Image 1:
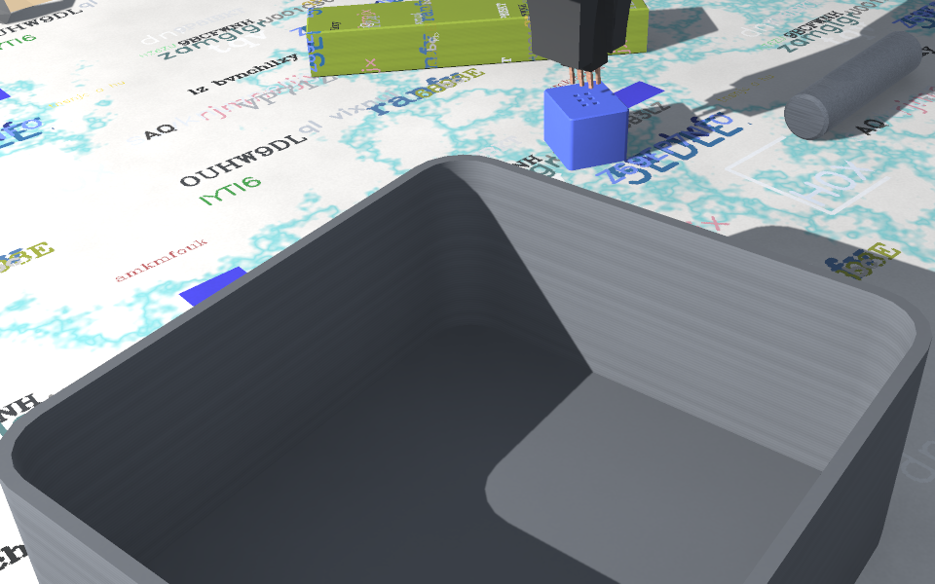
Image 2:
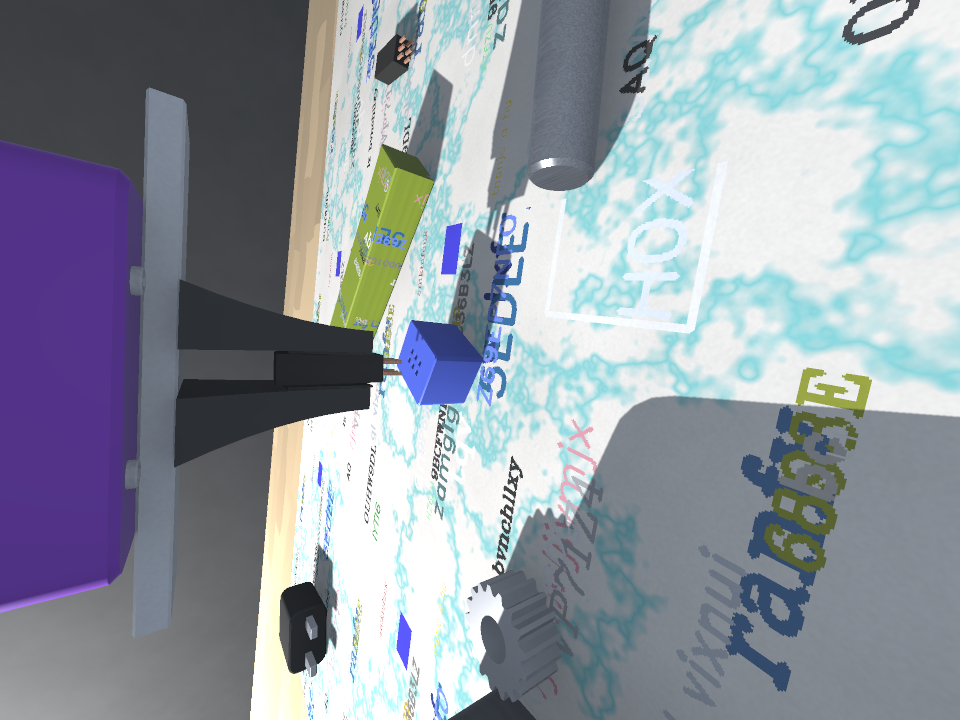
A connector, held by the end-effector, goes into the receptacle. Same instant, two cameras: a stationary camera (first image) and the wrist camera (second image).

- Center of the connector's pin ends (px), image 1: (585, 83)
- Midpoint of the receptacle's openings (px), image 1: (585, 98)
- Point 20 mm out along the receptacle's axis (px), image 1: (587, 36)
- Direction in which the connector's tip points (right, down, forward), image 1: [0.13, 0.83, 0.54]
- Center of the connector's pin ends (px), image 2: (397, 366)
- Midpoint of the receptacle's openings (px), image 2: (414, 361)
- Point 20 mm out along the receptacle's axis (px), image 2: (351, 359)
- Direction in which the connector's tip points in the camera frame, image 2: [0.85, 0.01, 0.52]
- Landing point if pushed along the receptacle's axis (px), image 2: (415, 366)
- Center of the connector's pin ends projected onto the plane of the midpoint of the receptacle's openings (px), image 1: (585, 101)
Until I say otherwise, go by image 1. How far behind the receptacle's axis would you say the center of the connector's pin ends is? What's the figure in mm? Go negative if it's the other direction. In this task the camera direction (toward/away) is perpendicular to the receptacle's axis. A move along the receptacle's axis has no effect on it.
-2.0
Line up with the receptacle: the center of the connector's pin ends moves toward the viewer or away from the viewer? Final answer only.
Away
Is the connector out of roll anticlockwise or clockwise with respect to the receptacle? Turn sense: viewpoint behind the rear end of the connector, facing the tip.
Anticlockwise
